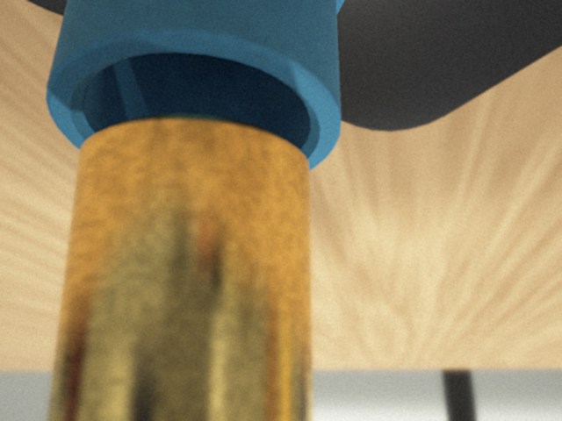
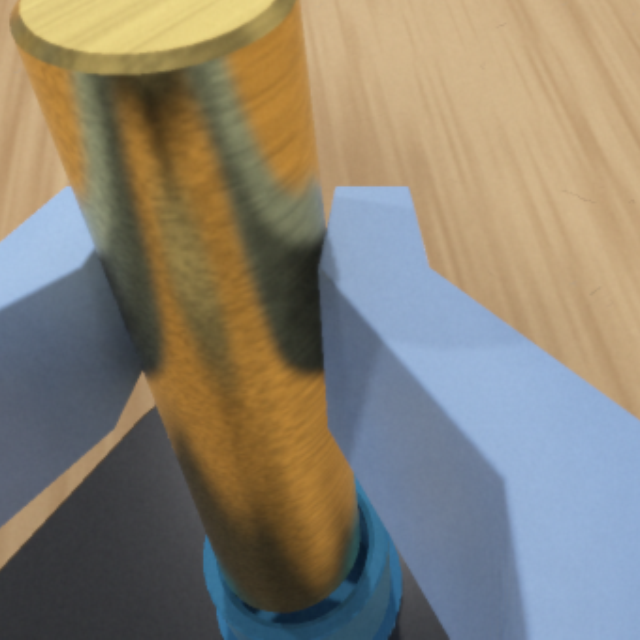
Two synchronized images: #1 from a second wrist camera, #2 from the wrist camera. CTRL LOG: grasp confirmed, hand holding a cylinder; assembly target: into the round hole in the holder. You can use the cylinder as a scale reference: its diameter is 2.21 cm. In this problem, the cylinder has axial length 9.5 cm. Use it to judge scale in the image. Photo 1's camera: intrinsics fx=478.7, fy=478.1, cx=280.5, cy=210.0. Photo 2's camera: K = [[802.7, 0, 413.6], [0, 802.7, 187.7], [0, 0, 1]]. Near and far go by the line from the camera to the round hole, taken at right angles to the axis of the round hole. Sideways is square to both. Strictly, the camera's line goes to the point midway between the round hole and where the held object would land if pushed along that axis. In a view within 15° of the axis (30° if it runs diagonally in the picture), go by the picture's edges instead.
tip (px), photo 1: (199, 159)
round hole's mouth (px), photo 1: (199, 135)
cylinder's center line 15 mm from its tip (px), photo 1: (191, 312)
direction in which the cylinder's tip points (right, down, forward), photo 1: [0.00, -0.96, 0.27]
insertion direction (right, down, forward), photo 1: [0.01, -0.92, 0.38]
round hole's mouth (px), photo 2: (295, 542)
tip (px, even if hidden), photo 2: (290, 540)
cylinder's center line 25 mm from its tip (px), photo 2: (269, 456)
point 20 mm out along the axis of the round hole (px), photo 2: (280, 494)
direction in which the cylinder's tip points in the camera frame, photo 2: [0.01, 0.75, 0.66]
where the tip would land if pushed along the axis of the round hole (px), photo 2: (292, 548)
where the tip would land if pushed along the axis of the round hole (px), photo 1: (201, 130)

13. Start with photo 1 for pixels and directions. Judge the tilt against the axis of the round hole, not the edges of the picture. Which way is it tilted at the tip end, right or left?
left

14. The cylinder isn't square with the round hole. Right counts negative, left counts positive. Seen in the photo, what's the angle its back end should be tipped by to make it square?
2°

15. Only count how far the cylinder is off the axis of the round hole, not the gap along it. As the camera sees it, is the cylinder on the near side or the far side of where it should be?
the near side

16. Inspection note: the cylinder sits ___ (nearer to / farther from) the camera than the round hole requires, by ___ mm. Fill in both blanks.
Nearer to, 1.0 mm

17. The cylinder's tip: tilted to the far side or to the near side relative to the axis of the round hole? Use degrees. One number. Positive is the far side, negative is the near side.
-6

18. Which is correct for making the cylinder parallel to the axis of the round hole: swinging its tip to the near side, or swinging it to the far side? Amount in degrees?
6° to the far side

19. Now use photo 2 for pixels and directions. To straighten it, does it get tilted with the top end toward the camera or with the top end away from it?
Top toward

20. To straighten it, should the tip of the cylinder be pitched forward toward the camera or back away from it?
The tip should be pitched back away from the camera.
